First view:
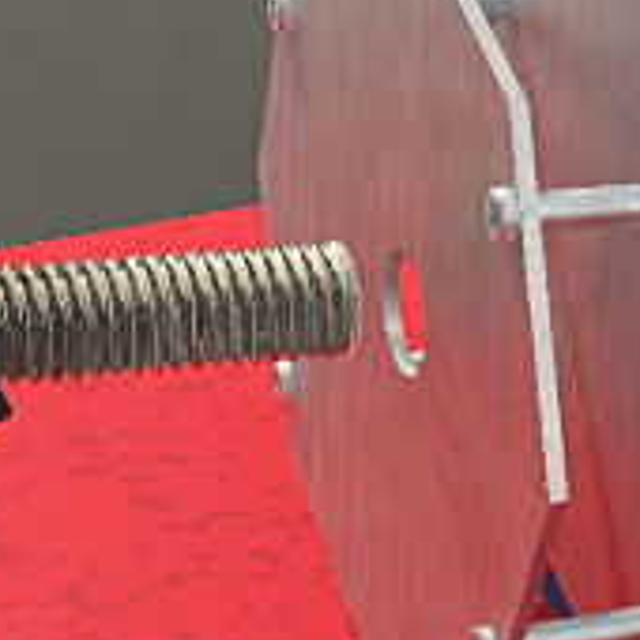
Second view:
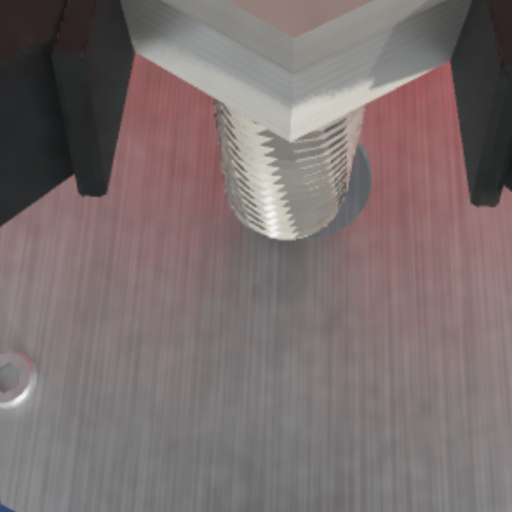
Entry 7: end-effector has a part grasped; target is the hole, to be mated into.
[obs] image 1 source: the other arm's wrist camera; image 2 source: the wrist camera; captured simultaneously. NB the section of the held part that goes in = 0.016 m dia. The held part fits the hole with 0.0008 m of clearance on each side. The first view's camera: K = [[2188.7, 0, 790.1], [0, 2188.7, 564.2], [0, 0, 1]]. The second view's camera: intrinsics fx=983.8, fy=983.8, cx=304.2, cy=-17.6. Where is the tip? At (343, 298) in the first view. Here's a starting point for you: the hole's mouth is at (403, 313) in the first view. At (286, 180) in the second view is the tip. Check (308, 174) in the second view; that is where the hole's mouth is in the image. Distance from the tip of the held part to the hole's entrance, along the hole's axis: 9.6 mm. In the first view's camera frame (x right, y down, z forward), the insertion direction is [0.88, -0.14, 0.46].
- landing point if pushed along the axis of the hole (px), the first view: (411, 292)

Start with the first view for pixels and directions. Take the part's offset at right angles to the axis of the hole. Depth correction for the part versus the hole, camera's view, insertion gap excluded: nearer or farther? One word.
farther
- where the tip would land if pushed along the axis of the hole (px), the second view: (285, 204)
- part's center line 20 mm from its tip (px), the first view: (195, 310)
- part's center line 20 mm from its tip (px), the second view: (288, 121)
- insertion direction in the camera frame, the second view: [-0.03, 0.51, 0.86]
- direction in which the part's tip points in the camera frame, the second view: [-0.03, 0.50, 0.86]
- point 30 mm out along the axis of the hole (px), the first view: (187, 333)

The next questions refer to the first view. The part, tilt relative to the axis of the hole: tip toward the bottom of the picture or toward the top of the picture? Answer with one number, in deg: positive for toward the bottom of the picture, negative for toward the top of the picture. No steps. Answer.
0.6

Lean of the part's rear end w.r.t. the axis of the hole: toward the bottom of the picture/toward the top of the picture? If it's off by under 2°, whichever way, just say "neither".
neither

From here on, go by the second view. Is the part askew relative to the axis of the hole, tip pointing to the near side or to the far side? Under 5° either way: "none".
none

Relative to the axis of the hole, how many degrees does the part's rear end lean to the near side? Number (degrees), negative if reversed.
0.5
